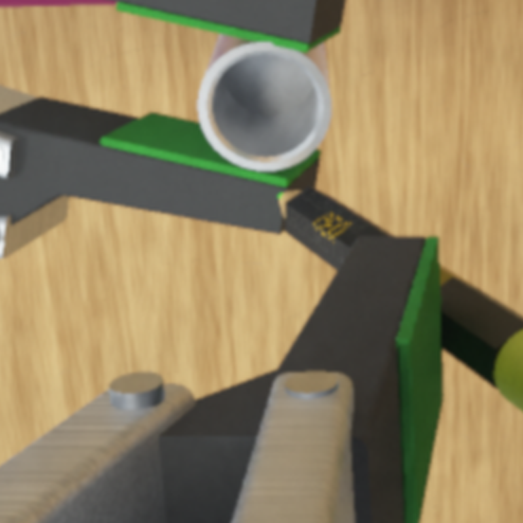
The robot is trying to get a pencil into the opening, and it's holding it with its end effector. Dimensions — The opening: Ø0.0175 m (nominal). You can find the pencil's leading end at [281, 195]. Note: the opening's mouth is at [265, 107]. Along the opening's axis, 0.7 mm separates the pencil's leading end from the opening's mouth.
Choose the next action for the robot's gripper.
Swing the pencil's tail end 20.5° left, pivoting on its leading end. Shift the pencil 15.1 mm up in the image. Then guide it straight in.
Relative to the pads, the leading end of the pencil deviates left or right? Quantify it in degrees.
Left, 31.1°
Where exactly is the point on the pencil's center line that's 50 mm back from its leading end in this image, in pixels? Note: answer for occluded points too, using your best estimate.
[407, 281]
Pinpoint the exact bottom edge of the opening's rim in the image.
[268, 158]
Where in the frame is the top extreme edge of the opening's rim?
[262, 55]
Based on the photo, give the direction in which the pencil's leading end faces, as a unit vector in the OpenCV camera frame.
[-0.50, -0.23, 0.84]
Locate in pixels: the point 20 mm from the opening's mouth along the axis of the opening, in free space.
[262, 135]
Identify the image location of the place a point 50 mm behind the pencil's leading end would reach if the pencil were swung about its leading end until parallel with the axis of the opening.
[276, 300]
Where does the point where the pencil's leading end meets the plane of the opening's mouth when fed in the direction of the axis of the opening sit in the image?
[281, 194]
